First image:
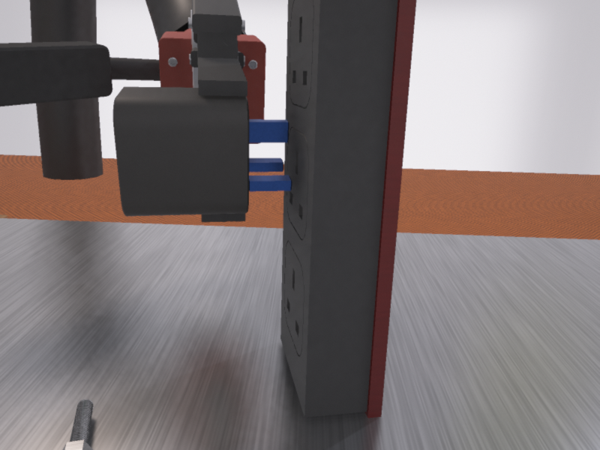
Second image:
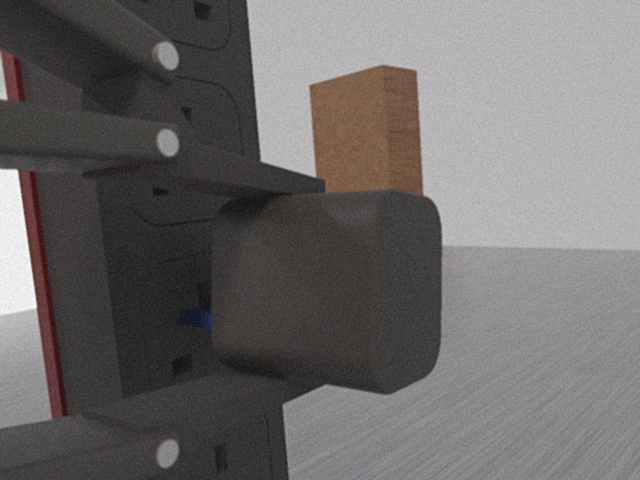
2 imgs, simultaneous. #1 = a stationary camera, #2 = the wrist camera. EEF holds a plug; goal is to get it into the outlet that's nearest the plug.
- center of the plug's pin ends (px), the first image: (287, 150)
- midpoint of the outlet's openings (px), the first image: (296, 181)
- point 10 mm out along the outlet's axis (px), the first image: (271, 181)
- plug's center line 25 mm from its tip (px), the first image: (222, 150)
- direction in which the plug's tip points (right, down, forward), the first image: [0.99, -0.03, 0.17]
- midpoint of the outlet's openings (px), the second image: (207, 322)
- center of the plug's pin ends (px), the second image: (215, 279)
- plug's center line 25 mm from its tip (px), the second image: (285, 282)
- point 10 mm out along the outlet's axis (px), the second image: (232, 324)
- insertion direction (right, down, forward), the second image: [-0.83, 0.00, 0.56]
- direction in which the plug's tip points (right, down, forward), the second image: [-0.83, -0.01, 0.56]
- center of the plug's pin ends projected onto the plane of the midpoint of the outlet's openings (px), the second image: (205, 278)
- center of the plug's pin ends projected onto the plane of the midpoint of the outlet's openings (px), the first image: (297, 150)
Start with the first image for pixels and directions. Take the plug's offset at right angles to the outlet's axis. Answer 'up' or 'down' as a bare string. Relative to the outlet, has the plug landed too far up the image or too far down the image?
up
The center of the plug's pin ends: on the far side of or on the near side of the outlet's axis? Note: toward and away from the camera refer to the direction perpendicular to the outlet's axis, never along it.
near side
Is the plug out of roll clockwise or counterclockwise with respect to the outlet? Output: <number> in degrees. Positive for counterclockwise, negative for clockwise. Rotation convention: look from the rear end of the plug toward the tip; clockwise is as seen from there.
-8
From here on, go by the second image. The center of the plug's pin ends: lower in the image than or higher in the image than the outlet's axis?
higher
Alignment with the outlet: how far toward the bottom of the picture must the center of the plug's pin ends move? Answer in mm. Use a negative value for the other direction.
12.5
